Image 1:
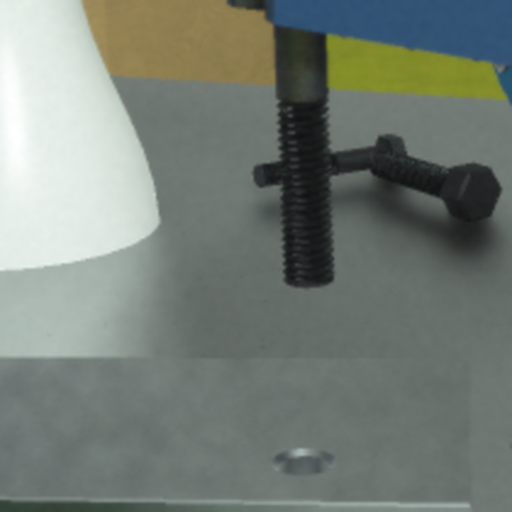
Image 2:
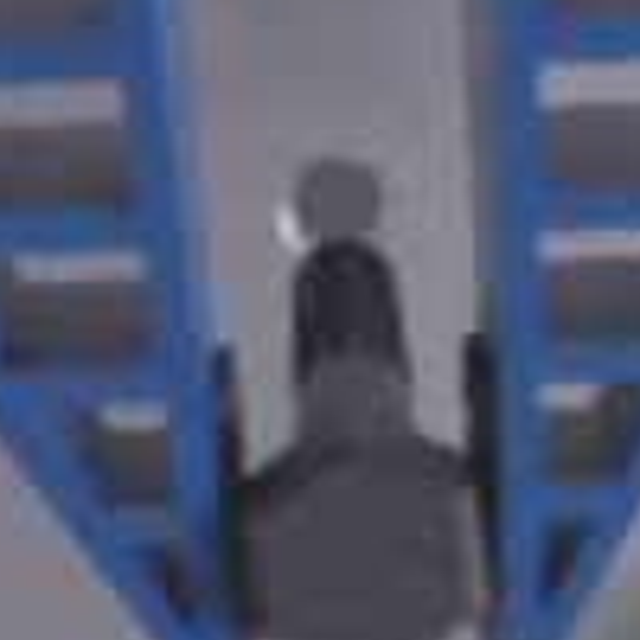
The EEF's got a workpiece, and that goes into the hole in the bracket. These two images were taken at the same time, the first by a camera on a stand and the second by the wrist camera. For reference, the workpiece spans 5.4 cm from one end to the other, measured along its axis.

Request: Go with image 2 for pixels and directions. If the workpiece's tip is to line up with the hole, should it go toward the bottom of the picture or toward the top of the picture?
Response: Down
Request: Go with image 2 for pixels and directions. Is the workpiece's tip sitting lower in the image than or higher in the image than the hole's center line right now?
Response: Higher
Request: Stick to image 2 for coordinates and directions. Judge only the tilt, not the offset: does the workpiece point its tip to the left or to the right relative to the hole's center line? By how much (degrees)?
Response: 0°
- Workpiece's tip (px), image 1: (309, 280)
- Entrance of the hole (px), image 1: (303, 461)
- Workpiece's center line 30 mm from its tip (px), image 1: (302, 86)
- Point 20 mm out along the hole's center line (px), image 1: (299, 341)
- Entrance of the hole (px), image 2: (338, 215)
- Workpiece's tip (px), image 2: (345, 287)
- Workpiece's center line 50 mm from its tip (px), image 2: (363, 540)
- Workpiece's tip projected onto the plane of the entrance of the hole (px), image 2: (336, 193)
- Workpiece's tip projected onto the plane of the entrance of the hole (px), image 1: (315, 459)
